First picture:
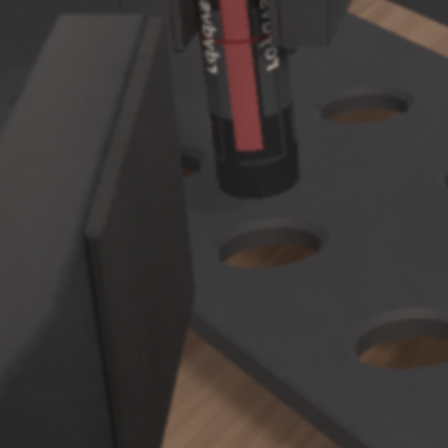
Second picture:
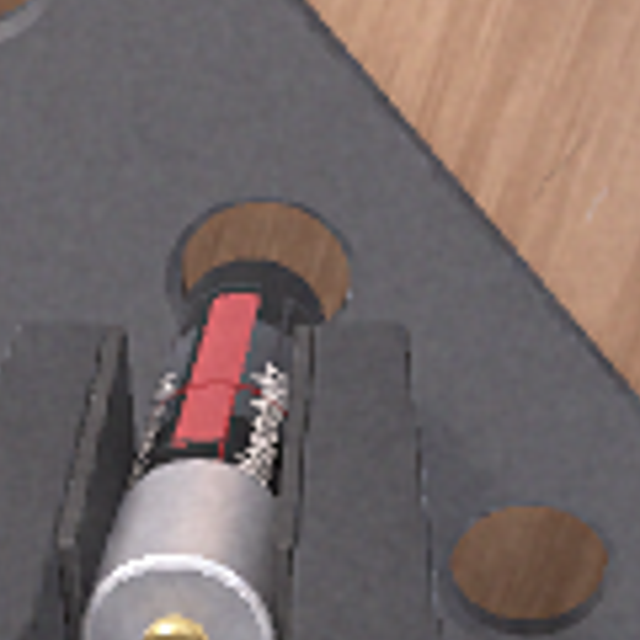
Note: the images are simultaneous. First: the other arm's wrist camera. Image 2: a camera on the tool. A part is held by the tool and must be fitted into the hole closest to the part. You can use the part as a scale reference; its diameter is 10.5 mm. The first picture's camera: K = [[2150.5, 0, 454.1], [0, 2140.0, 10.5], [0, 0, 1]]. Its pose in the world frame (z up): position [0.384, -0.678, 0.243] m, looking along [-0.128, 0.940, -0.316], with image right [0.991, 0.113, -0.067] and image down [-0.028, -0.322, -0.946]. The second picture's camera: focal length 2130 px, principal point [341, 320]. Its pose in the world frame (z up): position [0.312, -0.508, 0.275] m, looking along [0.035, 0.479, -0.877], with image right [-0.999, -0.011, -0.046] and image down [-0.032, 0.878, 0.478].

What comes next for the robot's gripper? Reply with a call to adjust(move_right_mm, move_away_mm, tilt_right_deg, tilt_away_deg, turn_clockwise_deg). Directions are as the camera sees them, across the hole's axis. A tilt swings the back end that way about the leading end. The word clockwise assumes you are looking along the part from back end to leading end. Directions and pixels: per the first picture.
adjust(0.4, 1.7, 1, 5, 0)

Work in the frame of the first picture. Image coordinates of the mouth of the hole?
[269, 242]

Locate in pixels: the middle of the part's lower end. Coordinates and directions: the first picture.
[259, 181]

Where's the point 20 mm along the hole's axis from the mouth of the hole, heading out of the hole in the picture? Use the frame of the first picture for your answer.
[254, 96]

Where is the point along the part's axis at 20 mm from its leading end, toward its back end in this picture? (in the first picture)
[242, 37]

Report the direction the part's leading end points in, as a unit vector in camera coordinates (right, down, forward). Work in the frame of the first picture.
[0.07, 0.91, 0.41]

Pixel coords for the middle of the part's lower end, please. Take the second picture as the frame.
[254, 323]

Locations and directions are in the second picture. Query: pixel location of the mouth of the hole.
[264, 285]

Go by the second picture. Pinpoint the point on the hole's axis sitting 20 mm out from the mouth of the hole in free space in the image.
[241, 420]

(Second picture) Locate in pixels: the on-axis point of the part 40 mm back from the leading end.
[186, 605]

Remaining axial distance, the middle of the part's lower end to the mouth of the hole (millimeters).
9.3 mm

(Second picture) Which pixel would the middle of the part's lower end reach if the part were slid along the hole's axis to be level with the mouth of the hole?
[264, 265]

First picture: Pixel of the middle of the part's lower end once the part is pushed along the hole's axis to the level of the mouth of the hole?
[266, 248]

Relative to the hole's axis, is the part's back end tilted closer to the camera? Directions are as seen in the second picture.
Yes

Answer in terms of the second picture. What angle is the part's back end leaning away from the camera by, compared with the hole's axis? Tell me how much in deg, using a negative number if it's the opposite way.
-5
